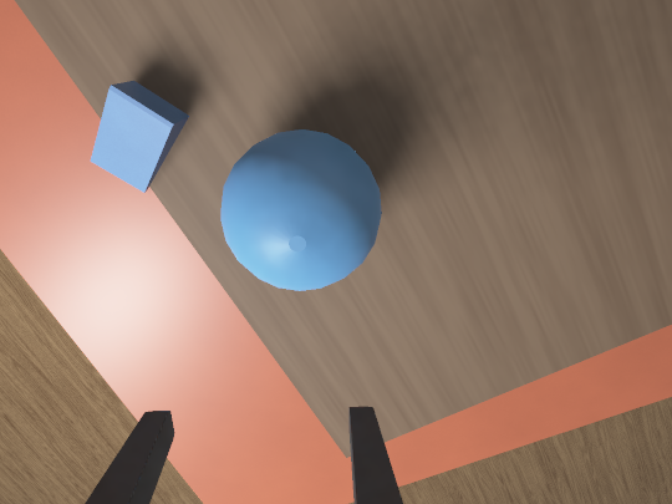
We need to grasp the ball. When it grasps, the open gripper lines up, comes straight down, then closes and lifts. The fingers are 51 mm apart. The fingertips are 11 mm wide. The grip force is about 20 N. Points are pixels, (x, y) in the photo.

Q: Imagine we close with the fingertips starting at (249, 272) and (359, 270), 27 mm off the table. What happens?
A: A finger catches its edge, and pushes it aside.
